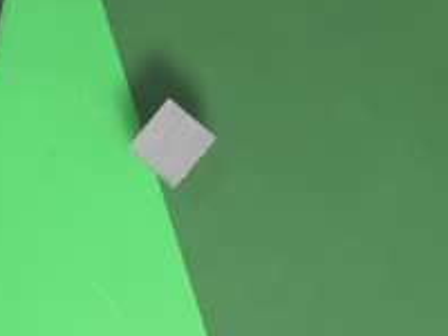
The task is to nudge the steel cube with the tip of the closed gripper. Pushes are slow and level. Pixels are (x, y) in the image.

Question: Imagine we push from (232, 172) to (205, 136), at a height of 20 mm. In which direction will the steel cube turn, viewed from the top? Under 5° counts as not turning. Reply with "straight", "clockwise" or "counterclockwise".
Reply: counterclockwise
